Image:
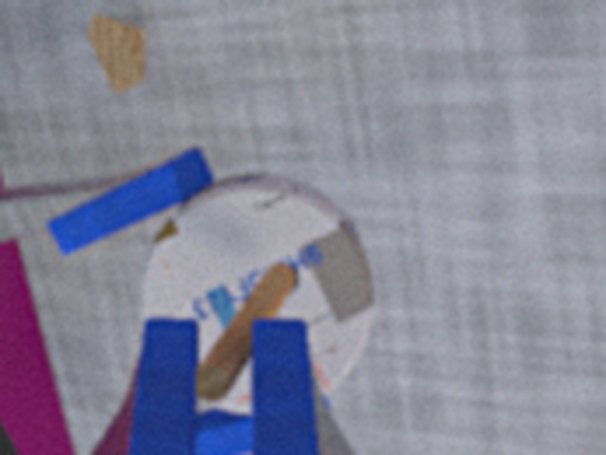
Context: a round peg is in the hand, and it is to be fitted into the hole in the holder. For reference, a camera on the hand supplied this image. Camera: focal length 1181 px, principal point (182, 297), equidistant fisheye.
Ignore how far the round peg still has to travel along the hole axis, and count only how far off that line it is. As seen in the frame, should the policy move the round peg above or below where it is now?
Below
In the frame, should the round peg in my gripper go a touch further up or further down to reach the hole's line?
down
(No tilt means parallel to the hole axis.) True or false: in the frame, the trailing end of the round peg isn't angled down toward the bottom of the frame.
False
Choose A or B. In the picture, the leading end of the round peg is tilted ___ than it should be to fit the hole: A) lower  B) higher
B
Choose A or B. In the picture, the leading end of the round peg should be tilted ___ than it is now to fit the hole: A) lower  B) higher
A
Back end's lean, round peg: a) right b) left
b
